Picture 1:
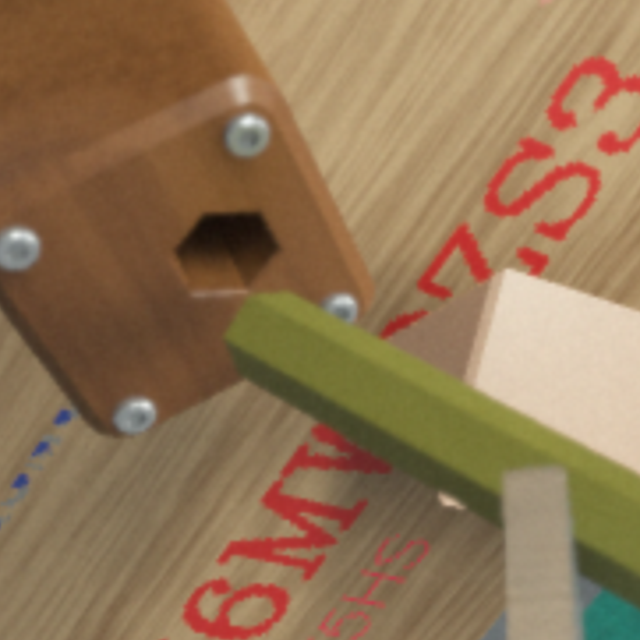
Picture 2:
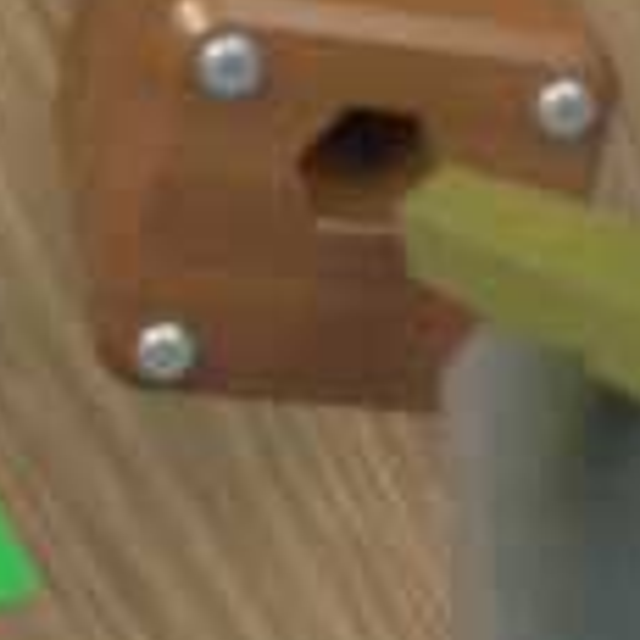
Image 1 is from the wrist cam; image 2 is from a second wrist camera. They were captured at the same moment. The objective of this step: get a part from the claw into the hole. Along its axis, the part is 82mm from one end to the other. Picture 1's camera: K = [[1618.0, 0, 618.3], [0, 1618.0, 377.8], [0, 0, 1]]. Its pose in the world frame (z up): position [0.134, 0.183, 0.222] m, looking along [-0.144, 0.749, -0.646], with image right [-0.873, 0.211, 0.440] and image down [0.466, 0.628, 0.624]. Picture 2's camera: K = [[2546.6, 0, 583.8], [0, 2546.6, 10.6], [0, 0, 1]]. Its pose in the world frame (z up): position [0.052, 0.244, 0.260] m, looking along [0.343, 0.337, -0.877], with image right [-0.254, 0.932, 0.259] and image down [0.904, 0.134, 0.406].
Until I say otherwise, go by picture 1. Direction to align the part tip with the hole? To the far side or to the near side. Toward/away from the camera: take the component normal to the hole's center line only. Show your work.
Picture 1: tip at (263, 333), hole at (226, 254)
Picture 2: tip at (458, 228), hole at (369, 170)
Let g be the gap along the axis, d the offset away from picture 1's camera, and s the offset to the right in picture 1
s ≈ -0.1 mm
In picture 1 it looks 9.6 mm out along the axis: 0.63 g + 0.78 d = 9.6
In picture 2 it looks 4.8 mm across the axis (right is positive): 0.82 d + 0.58 s = 4.8
Solving: g = 7.9 mm, d = 5.9 mm
Final answer: near side
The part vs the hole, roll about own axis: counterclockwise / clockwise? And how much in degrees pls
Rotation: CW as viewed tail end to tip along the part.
8° clockwise
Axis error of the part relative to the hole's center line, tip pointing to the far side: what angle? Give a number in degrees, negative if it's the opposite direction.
+5
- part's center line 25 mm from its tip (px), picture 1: (411, 414)
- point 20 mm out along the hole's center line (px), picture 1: (280, 364)
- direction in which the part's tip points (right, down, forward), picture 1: [-0.73, -0.35, 0.59]
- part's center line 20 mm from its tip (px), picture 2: (520, 253)
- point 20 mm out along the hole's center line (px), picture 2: (419, 292)
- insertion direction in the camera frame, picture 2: [-0.26, -0.41, 0.88]
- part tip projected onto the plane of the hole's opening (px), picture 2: (438, 183)
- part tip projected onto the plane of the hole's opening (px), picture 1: (243, 291)
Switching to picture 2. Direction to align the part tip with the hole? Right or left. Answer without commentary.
left
